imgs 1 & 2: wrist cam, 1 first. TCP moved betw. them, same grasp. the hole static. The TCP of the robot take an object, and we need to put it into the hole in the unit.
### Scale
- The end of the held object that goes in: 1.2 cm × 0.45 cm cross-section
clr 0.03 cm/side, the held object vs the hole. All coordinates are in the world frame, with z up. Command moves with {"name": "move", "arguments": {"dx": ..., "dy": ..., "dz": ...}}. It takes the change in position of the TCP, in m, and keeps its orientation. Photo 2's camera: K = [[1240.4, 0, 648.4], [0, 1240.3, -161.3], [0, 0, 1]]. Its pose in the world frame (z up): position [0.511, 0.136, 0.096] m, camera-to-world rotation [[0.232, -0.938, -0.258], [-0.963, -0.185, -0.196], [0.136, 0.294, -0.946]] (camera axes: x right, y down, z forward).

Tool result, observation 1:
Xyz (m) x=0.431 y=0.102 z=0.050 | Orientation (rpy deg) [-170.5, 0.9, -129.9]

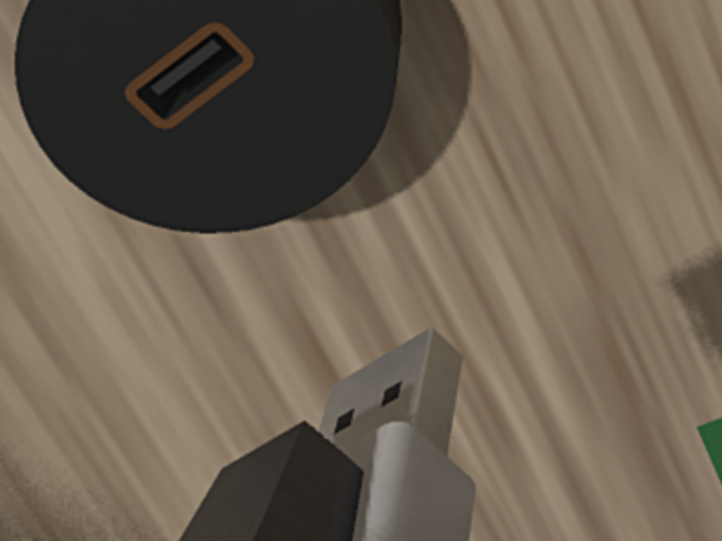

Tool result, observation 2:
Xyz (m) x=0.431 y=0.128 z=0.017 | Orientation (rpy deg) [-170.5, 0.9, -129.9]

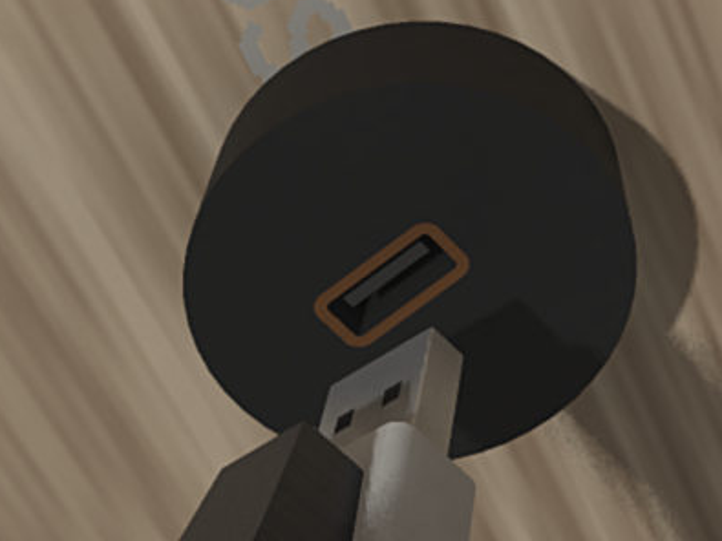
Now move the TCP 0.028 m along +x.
{"name": "move", "arguments": {"dx": 0.028, "dy": 0.000, "dz": 0.000}}

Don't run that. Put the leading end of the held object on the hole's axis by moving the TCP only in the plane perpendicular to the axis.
{"name": "move", "arguments": {"dx": 0.001, "dy": 0.001, "dz": 0.000}}
